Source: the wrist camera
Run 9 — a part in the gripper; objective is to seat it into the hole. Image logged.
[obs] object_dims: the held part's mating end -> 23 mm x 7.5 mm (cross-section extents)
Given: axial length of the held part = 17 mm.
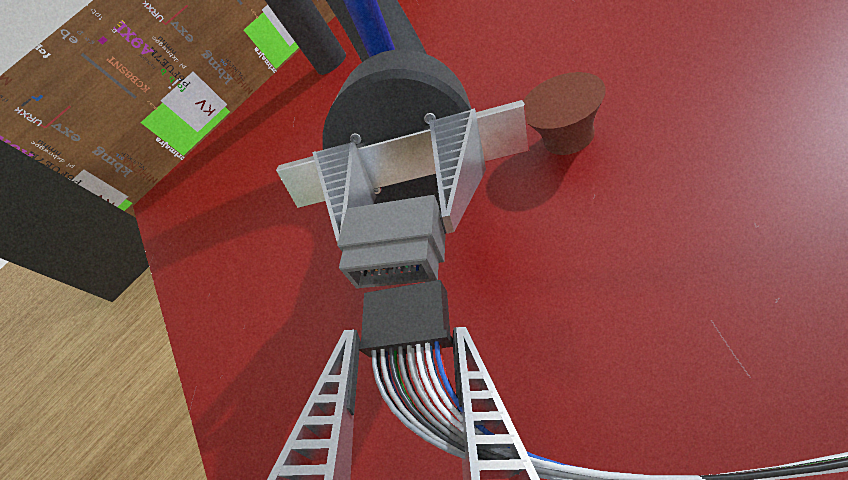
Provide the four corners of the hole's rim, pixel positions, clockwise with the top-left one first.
(347, 272), (421, 264), (429, 278), (358, 285)

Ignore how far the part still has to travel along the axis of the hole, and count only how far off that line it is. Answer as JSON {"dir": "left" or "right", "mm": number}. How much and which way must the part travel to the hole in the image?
{"dir": "left", "mm": 6}

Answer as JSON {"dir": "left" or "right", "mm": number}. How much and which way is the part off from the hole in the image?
{"dir": "right", "mm": 6}

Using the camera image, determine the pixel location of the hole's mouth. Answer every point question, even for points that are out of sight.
(388, 275)

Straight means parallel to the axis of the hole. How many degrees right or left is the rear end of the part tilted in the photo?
5.9° right.

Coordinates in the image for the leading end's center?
(405, 291)

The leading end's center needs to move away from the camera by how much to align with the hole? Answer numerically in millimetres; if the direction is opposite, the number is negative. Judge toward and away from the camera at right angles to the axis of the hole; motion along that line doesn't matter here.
3

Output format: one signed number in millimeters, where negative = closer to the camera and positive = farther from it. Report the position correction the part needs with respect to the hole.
3

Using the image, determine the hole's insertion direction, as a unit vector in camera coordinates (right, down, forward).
[0.07, -0.80, 0.60]

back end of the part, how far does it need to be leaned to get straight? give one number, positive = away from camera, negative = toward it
-1.9°

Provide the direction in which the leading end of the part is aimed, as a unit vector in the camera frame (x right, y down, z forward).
[-0.03, -0.83, 0.56]

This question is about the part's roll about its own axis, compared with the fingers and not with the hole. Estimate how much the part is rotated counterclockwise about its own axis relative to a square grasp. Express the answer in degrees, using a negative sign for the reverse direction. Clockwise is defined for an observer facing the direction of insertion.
16.8

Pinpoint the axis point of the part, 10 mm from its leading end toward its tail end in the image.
(405, 324)

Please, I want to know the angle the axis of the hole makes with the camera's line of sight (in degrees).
59.2

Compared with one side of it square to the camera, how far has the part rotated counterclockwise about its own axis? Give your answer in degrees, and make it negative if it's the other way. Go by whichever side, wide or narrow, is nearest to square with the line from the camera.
19.3

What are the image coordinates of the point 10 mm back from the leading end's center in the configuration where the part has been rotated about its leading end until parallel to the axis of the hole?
(402, 323)

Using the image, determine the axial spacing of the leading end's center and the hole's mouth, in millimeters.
6

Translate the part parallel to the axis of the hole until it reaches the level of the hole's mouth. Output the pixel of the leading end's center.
(407, 273)
